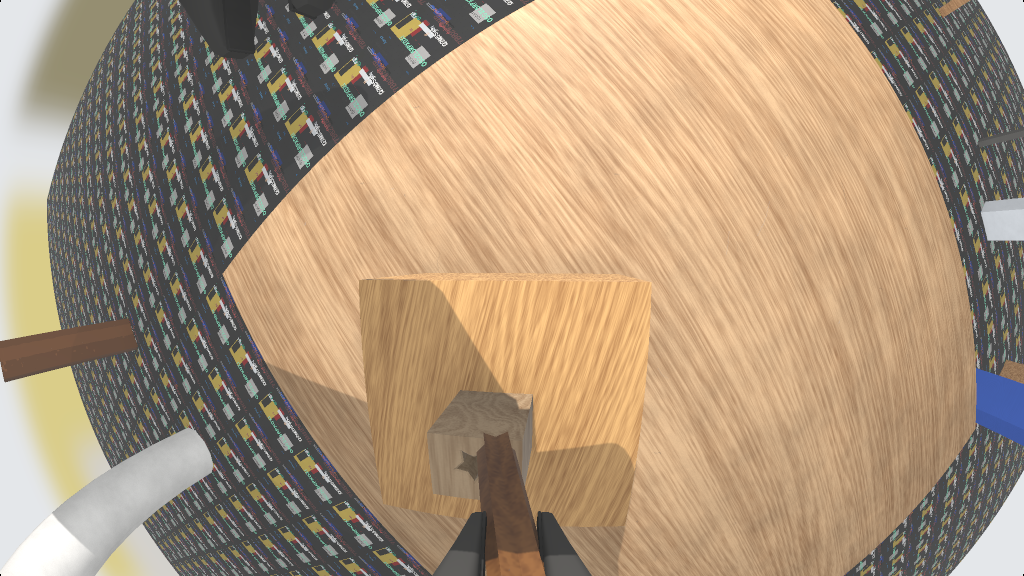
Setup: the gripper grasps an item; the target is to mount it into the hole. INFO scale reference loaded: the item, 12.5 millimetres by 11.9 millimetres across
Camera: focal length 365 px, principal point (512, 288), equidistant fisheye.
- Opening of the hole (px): (473, 466)
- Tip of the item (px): (495, 446)
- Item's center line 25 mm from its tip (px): (503, 492)
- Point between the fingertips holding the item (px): (512, 517)
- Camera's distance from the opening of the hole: 13.2 cm
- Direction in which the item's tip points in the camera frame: [-0.12, -0.09, 0.99]
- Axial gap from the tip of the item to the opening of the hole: 4.8 mm
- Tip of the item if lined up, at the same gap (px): (470, 473)
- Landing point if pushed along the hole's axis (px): (498, 439)

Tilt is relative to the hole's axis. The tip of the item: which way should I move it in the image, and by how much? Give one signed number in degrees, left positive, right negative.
-14°

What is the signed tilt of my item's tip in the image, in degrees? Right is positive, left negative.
-14°

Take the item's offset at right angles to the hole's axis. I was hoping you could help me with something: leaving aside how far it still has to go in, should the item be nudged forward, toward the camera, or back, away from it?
back

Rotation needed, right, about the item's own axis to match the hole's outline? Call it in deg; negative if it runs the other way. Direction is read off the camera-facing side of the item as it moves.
0
